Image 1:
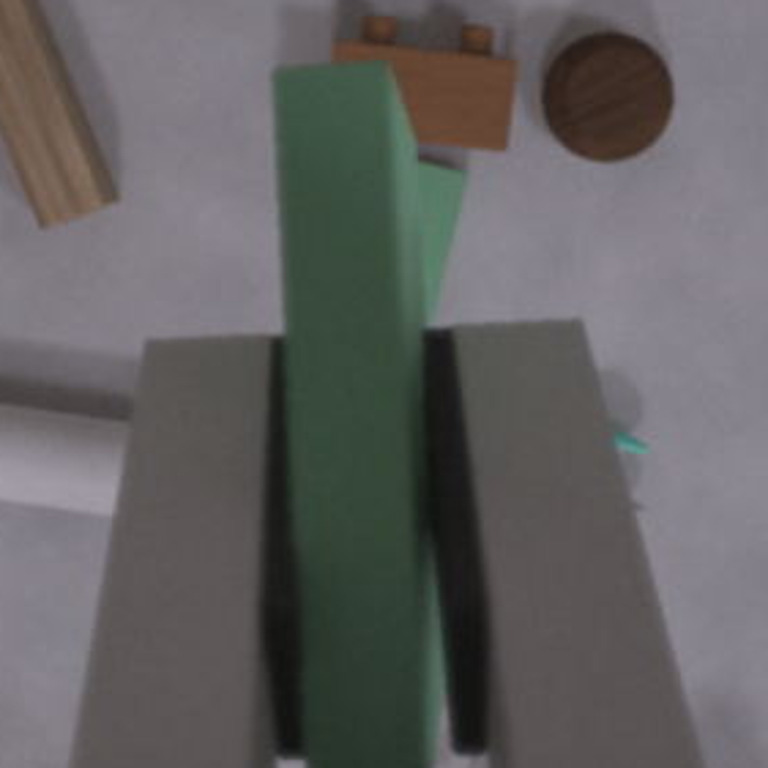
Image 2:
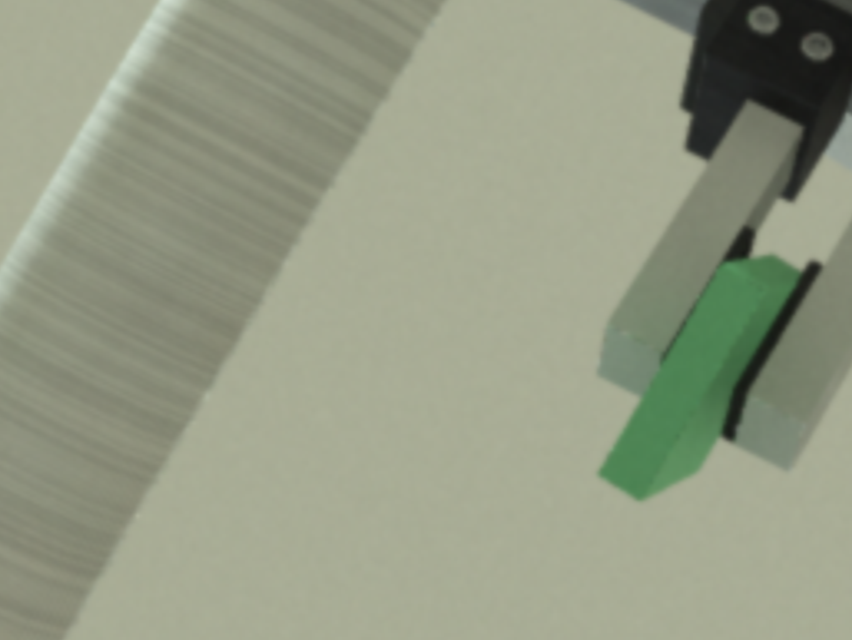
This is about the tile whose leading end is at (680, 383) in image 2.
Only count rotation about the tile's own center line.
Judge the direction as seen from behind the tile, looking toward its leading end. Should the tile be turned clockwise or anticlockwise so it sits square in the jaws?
Clockwise
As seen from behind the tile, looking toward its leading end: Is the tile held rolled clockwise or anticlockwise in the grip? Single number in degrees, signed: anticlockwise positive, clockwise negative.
5
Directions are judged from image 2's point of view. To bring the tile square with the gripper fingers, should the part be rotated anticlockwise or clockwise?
Anticlockwise
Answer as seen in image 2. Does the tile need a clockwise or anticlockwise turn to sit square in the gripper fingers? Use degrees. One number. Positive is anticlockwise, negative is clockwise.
5
